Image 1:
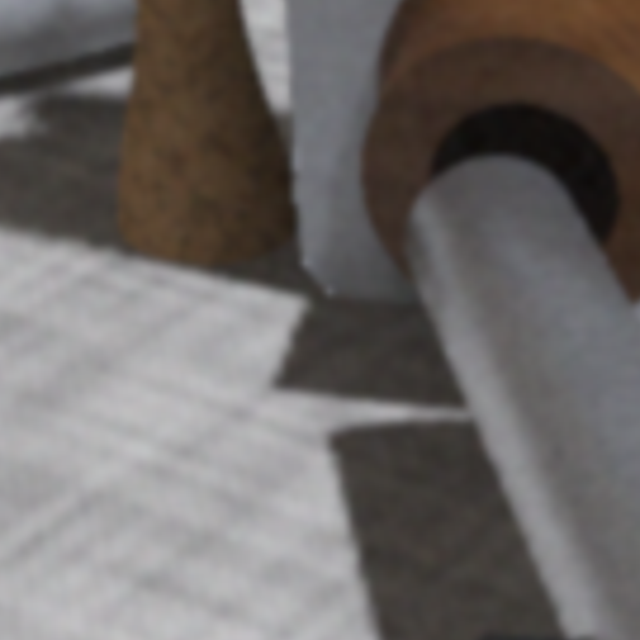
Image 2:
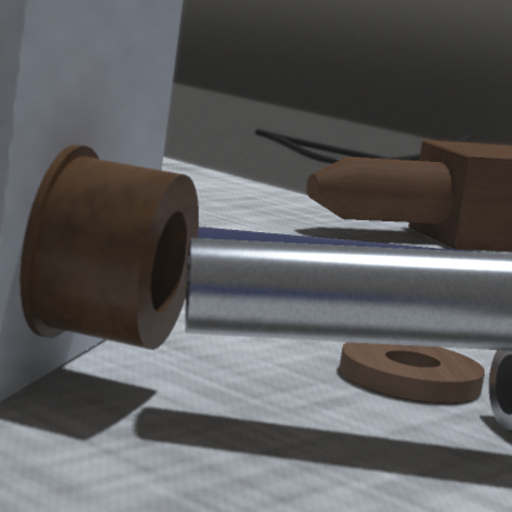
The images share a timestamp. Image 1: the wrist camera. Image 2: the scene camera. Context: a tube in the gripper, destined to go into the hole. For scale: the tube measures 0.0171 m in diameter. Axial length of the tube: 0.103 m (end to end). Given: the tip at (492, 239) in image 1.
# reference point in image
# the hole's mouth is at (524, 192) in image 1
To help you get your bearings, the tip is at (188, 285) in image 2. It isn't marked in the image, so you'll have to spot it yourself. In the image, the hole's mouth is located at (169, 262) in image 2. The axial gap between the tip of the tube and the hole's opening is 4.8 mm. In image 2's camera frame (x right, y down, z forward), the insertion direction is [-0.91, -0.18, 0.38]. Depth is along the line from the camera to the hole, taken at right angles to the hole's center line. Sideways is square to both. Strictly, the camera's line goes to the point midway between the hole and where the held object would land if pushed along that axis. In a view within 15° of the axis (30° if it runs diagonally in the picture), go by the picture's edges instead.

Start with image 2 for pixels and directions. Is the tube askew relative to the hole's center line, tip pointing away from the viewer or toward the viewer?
Toward
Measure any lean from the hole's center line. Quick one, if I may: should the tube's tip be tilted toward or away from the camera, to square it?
Away
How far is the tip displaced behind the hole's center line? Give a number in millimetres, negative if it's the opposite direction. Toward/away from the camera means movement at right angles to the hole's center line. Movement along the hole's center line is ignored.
-1.7
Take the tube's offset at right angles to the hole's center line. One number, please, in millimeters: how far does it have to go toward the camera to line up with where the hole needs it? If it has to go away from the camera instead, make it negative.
-1.7 mm
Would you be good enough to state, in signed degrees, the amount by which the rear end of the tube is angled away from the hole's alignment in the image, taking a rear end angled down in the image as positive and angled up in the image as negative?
-9°
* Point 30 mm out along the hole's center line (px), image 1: (479, 348)
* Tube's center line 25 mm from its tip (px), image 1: (550, 355)
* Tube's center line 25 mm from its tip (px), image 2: (329, 293)
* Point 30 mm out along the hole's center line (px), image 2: (332, 295)
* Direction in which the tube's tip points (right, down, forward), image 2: [-1.00, -0.05, 0.07]
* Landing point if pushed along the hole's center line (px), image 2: (162, 280)
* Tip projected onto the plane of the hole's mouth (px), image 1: (499, 216)
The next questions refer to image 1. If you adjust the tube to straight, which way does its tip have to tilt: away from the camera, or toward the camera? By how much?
Toward the camera, 9 degrees
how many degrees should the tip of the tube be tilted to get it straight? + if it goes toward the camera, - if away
+9°
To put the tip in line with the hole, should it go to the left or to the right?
Right
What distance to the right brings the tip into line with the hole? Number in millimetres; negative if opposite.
1.6
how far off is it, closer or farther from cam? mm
farther, 3.5 mm
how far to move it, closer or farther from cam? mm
closer, 3.5 mm
